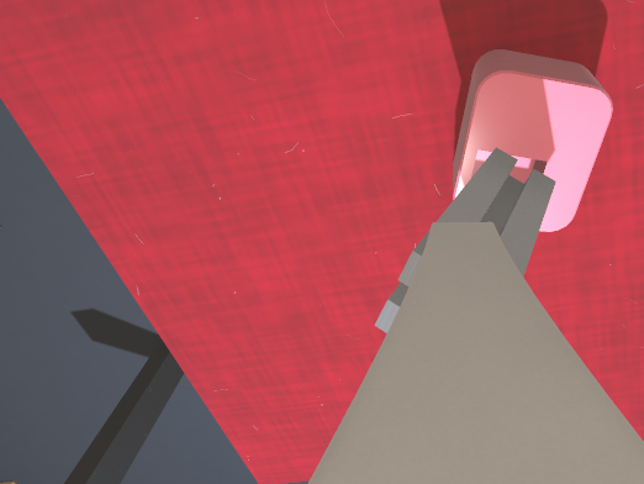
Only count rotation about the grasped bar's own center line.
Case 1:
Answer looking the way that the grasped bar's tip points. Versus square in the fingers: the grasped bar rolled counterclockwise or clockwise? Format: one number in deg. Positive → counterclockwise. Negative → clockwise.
-24
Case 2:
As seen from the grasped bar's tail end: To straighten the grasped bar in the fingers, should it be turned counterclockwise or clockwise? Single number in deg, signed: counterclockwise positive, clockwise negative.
24
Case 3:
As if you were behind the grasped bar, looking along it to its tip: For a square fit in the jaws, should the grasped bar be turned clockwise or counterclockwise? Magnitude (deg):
24 deg counterclockwise
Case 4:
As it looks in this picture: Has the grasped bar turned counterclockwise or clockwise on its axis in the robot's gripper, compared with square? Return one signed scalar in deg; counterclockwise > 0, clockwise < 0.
-24
